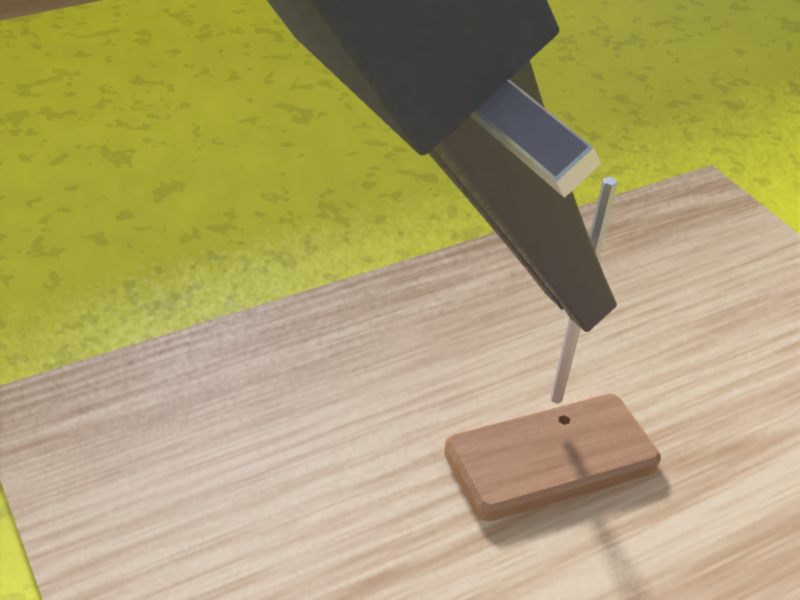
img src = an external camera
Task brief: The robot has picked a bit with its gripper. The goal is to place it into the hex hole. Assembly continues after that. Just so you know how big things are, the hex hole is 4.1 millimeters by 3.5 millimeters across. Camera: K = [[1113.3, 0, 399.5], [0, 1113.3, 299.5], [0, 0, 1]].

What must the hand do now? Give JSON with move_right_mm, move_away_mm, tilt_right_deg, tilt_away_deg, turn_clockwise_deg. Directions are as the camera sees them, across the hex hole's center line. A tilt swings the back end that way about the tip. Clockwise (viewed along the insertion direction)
{"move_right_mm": 3.6, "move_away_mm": -1.1, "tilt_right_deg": -1, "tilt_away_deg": 2, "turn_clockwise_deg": 12}

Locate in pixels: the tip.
(556, 399)

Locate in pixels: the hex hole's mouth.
(564, 420)

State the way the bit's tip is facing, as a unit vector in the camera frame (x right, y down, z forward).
[-0.07, 0.72, 0.69]

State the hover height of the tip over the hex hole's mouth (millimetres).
6.6 mm

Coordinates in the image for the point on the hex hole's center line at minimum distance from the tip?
(567, 404)

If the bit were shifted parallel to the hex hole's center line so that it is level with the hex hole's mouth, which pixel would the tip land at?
(553, 414)
